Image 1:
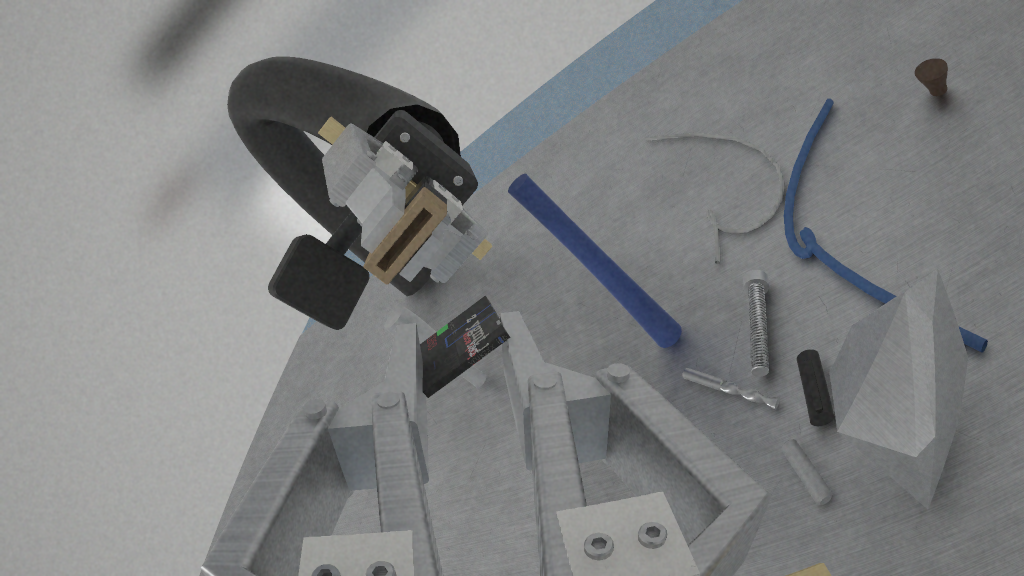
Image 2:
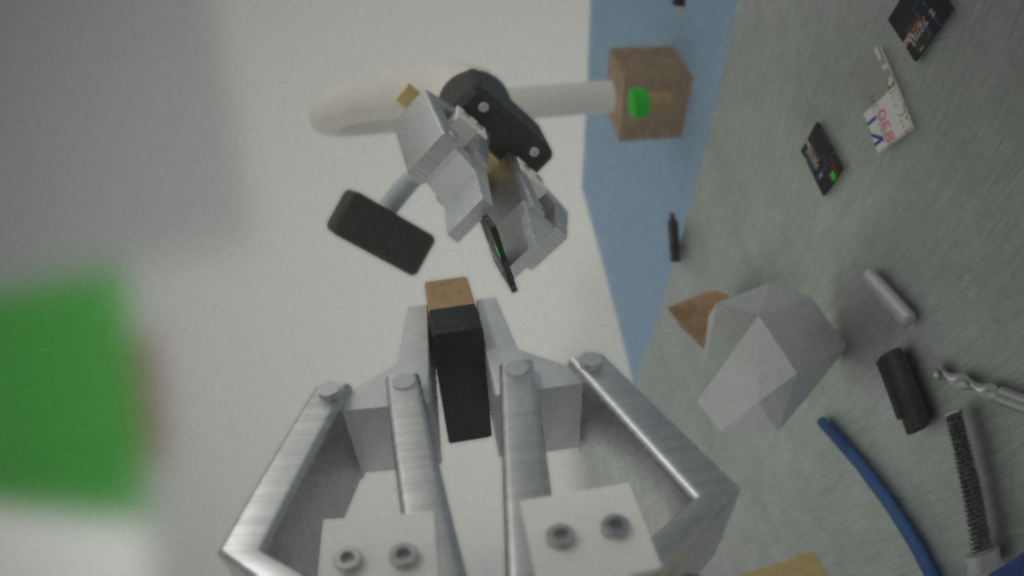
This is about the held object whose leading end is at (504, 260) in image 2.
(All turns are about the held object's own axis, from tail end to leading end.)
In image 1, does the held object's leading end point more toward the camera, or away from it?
Away
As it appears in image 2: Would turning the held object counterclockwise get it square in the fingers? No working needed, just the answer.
Yes
